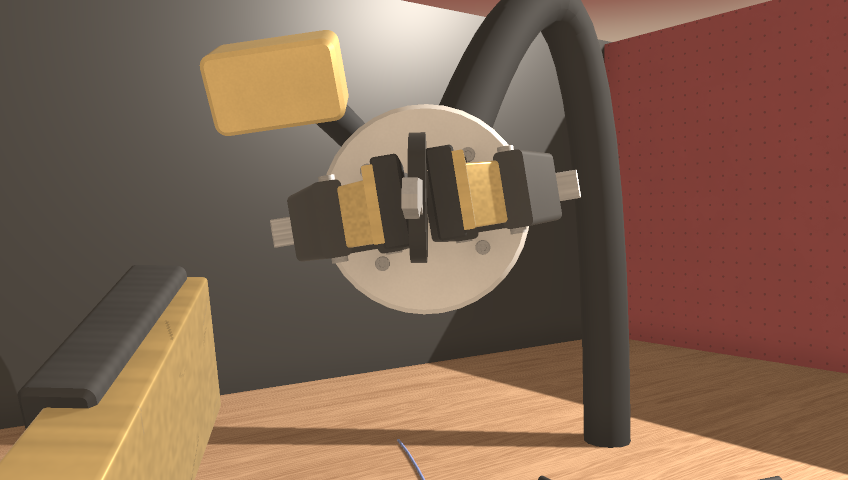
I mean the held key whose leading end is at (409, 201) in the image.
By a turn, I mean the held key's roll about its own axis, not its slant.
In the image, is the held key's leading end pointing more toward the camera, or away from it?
toward

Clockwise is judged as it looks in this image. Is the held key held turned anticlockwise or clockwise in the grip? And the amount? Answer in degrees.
9 degrees clockwise

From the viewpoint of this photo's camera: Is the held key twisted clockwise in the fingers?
yes

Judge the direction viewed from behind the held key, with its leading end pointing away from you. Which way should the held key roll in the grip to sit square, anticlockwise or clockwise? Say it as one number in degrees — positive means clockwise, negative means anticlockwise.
9

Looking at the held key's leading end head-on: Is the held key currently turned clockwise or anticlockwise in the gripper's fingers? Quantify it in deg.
9 degrees clockwise
